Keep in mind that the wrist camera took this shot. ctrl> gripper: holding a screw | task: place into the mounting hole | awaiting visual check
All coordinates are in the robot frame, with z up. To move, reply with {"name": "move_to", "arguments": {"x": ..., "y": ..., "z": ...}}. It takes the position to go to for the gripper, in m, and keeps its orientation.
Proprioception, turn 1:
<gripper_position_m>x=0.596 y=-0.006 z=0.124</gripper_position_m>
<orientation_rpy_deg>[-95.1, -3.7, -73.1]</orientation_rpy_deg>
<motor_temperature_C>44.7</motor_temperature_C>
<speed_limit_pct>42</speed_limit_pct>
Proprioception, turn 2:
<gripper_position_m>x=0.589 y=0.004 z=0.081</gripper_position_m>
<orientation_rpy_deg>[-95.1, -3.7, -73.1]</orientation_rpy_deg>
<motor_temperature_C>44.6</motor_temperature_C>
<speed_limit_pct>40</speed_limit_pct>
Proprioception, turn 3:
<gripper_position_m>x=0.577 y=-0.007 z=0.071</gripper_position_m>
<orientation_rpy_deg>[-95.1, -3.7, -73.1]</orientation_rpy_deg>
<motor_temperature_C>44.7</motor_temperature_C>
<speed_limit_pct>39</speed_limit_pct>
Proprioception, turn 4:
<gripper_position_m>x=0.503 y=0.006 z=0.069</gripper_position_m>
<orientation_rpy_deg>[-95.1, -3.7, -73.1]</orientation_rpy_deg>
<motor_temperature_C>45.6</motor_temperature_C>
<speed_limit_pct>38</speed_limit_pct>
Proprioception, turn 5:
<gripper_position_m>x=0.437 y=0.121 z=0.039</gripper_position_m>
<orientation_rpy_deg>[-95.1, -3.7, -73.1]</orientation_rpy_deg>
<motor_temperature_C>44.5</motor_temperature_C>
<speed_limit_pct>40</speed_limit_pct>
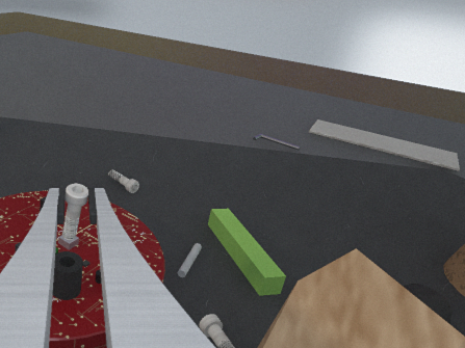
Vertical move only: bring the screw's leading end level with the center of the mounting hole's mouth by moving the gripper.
{"name": "move_to", "arguments": {"x": 0.437, "y": 0.121, "z": 0.028}}
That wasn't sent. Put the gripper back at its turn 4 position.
{"name": "move_to", "arguments": {"x": 0.503, "y": 0.006, "z": 0.069}}
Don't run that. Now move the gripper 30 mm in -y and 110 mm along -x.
{"name": "move_to", "arguments": {"x": 0.327, "y": 0.091, "z": 0.039}}
